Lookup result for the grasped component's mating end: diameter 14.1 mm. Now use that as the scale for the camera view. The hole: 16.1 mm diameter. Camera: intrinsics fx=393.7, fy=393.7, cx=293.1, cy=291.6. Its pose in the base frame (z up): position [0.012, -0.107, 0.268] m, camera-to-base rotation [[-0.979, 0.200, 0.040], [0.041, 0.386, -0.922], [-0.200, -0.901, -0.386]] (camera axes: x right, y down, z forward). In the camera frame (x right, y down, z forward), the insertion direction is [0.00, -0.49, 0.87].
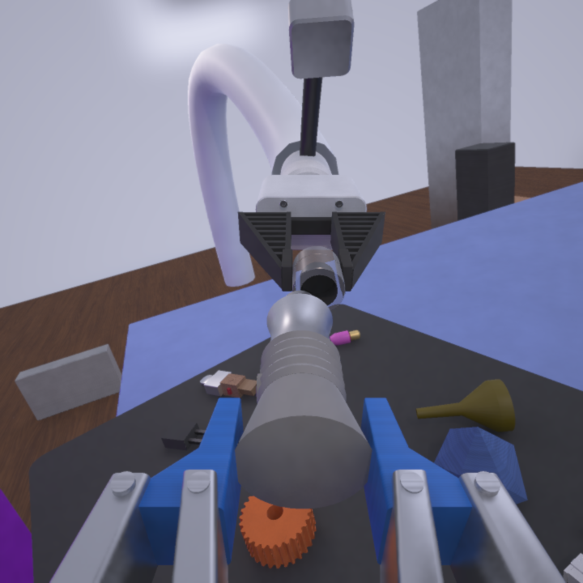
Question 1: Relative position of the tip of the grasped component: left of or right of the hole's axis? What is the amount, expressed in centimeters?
0.86 cm left
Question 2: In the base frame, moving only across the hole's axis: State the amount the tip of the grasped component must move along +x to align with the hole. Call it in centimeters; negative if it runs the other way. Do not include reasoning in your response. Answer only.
-0.86
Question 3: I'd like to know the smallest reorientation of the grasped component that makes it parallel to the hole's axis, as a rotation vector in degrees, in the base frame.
[0, 0, 0]
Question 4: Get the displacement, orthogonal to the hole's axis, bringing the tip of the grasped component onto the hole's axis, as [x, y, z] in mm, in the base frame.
[-8.6, 0.5, -0.6]
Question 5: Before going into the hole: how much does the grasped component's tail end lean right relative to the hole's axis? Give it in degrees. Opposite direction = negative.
0
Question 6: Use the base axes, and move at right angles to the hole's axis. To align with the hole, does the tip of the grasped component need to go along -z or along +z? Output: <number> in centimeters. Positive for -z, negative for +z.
0.06
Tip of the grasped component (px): (299, 304)
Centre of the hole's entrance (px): (319, 291)
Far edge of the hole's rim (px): (319, 307)
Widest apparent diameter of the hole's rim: 38 px
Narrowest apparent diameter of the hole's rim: 32 px
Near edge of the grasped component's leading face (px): (298, 290)
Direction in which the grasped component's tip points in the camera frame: [0.00, -0.49, 0.87]
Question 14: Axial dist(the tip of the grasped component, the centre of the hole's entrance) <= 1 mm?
No
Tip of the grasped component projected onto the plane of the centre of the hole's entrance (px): (299, 294)
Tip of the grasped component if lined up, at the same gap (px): (320, 302)
